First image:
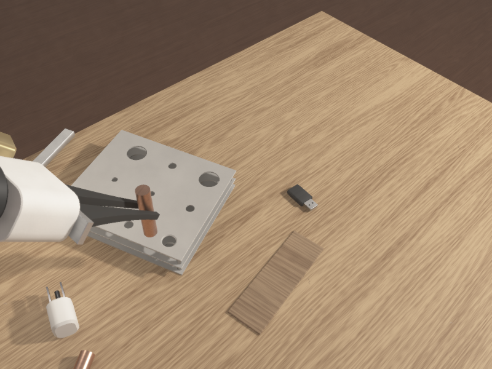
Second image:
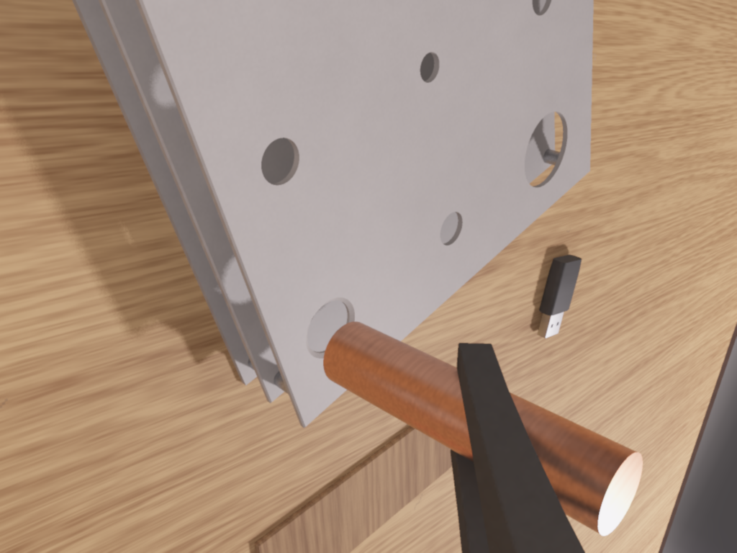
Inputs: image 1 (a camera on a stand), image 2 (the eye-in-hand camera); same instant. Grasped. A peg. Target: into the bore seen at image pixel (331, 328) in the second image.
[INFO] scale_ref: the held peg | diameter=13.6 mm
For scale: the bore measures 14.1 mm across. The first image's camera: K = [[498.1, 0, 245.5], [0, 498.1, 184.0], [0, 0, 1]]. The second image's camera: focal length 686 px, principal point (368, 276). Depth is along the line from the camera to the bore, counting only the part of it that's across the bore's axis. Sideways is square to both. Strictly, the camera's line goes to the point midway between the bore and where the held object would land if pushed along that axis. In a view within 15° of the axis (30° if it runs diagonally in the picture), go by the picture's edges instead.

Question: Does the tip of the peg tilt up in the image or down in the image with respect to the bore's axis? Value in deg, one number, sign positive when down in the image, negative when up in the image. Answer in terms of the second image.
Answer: 3

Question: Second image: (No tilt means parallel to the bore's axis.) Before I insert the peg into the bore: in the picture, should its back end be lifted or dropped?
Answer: Dropped

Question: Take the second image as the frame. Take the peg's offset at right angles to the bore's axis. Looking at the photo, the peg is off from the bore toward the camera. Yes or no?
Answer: Yes

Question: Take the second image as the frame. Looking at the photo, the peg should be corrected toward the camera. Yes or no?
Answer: No

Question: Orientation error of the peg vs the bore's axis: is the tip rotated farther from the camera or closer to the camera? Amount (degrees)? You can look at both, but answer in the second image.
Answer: Farther, 2°
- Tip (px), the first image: (150, 231)
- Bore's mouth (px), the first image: (168, 240)
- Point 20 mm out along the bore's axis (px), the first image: (167, 229)
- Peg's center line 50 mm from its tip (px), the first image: (144, 197)
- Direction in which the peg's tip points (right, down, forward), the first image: [-0.02, 0.69, 0.72]
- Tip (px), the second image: (347, 352)
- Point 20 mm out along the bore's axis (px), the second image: (389, 361)
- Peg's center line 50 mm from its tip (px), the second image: (560, 462)
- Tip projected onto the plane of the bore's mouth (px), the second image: (284, 314)
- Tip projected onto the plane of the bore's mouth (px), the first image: (152, 244)
